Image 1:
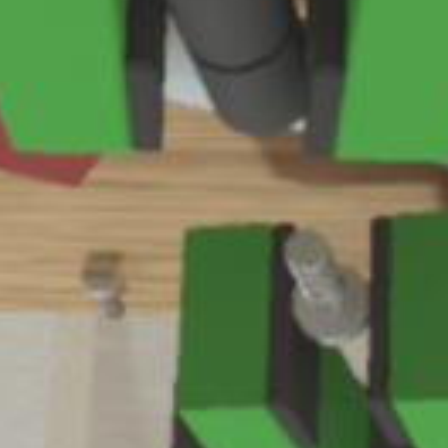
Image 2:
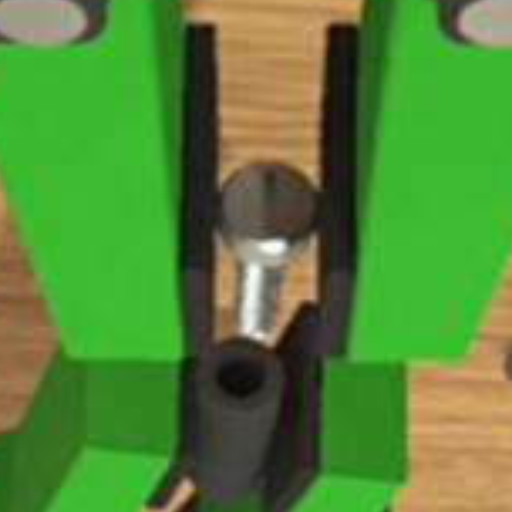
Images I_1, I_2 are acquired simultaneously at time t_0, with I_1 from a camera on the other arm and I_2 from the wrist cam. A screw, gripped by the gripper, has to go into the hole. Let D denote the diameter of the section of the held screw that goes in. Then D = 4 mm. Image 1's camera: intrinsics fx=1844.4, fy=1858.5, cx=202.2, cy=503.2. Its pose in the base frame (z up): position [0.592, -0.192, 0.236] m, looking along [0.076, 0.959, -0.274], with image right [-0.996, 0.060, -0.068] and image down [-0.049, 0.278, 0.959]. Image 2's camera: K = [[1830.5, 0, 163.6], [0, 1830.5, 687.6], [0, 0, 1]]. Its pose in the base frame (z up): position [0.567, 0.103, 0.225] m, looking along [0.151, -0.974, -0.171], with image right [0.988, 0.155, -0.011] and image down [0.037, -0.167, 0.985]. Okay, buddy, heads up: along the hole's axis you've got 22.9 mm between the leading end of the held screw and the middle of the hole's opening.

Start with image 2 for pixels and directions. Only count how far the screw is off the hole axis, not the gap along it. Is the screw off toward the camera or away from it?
toward
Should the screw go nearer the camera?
No
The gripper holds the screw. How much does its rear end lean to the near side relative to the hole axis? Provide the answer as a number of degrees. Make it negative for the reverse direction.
0
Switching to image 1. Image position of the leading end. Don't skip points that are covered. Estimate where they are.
(306, 249)
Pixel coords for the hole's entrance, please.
(263, 86)
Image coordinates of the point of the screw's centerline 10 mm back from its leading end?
(323, 283)
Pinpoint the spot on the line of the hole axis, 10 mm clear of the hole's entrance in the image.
(282, 136)
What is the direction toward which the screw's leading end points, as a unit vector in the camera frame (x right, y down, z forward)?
[-0.21, -0.18, -0.96]
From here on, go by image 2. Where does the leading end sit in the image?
(254, 317)
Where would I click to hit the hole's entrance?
(240, 374)
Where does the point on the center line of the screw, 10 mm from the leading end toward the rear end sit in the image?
(262, 258)
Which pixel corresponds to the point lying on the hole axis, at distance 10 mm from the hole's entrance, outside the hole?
(248, 327)
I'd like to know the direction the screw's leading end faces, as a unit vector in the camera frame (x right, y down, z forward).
[-0.01, 0.27, 0.96]
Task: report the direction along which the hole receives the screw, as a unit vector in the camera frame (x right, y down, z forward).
[-0.03, 0.26, 0.97]
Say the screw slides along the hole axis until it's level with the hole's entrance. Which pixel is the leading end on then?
(236, 425)
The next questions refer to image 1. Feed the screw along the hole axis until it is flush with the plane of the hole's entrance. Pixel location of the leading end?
(266, 151)
